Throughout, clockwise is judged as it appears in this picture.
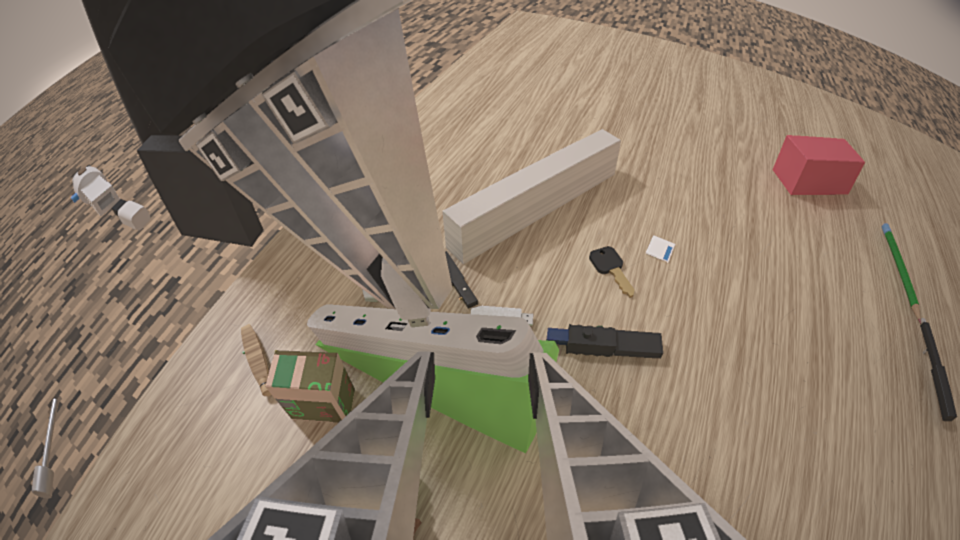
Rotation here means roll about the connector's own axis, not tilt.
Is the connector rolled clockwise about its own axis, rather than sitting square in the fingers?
no

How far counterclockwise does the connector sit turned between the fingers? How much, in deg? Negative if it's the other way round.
26
